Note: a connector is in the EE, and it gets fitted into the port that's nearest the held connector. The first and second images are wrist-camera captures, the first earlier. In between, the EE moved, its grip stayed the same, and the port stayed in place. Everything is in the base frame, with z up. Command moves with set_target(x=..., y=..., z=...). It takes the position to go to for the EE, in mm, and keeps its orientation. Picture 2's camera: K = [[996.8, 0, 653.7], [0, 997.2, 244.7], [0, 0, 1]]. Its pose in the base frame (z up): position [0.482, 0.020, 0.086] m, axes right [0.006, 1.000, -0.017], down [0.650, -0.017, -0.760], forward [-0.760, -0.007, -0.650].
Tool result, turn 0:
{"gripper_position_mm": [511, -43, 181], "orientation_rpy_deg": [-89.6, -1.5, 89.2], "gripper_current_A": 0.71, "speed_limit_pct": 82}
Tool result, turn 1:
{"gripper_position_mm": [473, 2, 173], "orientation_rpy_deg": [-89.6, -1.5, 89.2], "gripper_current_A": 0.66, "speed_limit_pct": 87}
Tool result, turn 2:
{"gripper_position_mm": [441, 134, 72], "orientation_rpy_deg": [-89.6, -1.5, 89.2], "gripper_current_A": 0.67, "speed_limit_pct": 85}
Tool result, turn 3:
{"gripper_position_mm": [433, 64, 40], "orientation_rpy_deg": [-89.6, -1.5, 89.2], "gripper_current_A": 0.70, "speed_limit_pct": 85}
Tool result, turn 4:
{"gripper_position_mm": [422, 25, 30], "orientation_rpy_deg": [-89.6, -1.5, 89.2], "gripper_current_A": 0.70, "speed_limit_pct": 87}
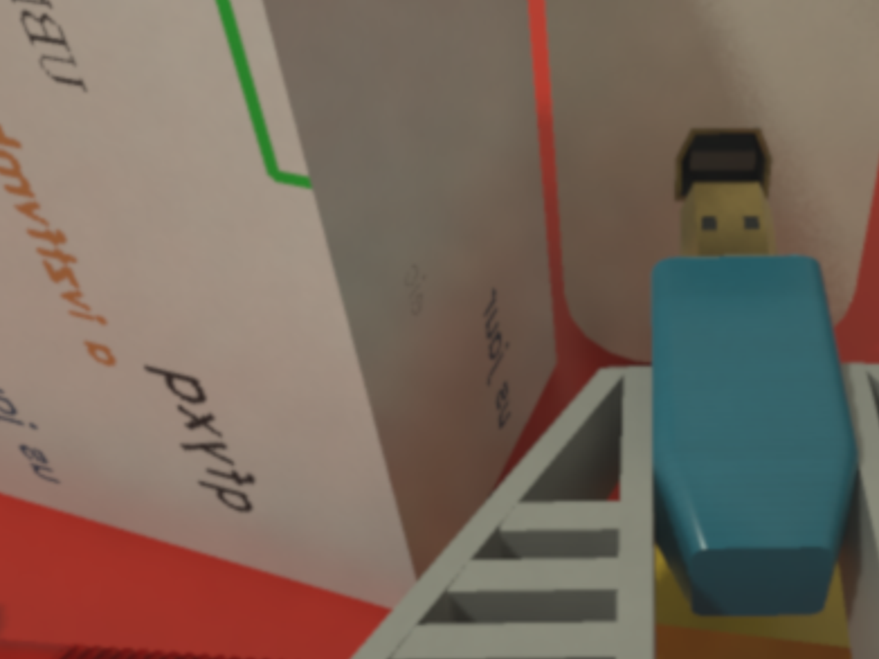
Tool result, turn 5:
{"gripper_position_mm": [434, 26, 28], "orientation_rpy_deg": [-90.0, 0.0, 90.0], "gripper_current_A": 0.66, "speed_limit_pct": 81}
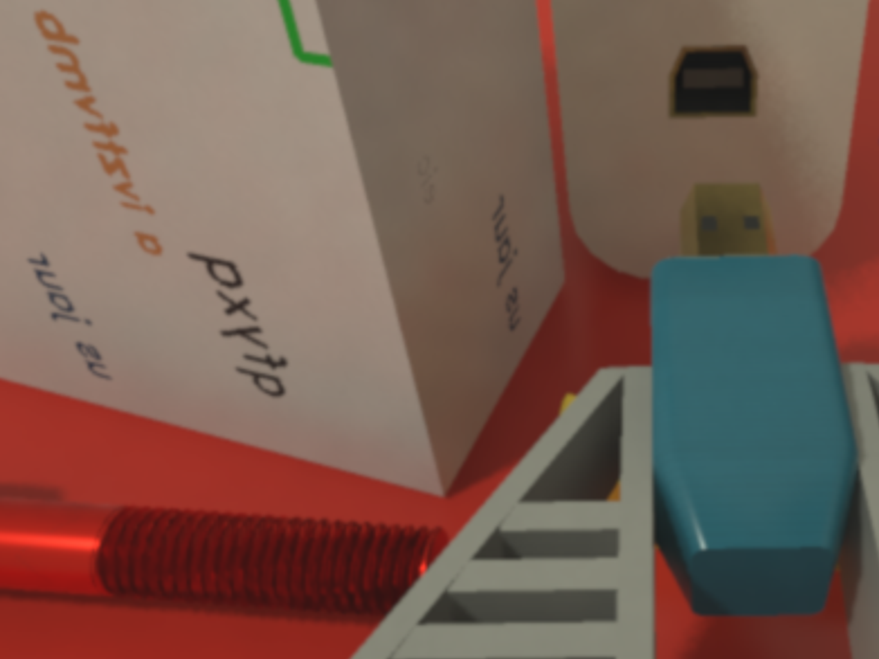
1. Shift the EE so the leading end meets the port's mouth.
set_target(x=412, y=26, z=28)
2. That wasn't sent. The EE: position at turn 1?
[473, 2, 173]
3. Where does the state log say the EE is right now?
[434, 26, 28]
